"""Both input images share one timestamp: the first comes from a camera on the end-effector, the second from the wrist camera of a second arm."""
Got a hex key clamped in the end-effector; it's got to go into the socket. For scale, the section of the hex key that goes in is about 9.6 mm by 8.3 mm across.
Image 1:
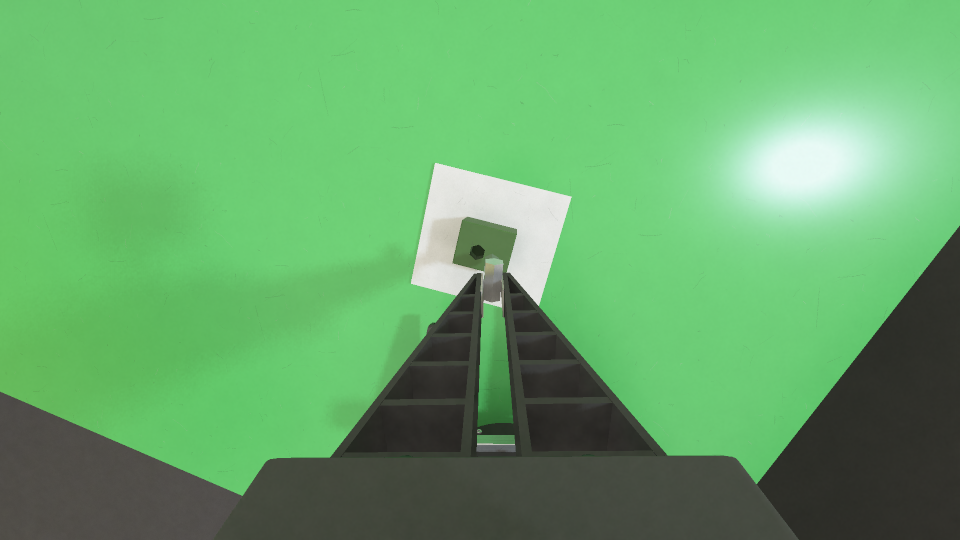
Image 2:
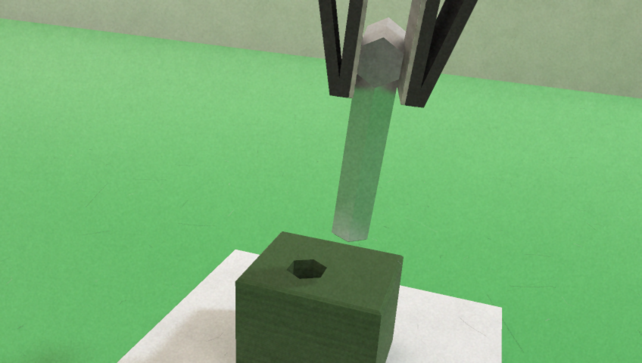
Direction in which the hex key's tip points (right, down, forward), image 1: [0.02, -0.36, 0.93]
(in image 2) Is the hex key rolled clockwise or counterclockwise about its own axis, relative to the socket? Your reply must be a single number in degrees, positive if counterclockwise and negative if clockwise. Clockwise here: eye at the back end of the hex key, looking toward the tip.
10
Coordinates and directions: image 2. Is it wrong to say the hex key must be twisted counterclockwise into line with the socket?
Yes
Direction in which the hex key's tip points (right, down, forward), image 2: [-0.11, 0.86, 0.50]
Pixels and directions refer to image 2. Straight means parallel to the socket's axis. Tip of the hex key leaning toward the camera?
No
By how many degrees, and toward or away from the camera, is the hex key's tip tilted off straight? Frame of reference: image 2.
8 degrees, away from the camera.
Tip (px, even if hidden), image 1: [491, 260]
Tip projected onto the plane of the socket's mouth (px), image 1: [492, 256]
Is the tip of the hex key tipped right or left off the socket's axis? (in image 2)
Left
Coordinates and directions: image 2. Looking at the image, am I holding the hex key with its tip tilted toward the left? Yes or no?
Yes
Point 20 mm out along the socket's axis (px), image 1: [473, 258]
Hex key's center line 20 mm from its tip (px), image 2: [363, 155]
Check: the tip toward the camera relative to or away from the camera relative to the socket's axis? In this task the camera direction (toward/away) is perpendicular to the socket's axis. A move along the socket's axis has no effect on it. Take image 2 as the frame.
Toward
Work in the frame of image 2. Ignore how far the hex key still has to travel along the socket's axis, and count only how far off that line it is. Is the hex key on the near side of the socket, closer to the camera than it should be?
Yes
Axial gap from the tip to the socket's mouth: 12.5 mm
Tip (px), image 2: [350, 232]
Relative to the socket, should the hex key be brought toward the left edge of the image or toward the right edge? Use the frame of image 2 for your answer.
It should be brought toward the left edge.
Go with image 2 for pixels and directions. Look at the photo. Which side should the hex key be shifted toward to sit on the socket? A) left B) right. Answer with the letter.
A
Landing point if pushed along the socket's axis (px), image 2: [346, 278]
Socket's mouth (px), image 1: [477, 252]
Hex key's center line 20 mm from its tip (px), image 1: [491, 273]
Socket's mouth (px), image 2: [306, 268]
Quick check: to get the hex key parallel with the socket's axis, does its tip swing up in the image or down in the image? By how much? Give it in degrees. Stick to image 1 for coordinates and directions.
8 deg down
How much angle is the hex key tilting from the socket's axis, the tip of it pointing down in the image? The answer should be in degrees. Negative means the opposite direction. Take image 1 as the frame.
-8
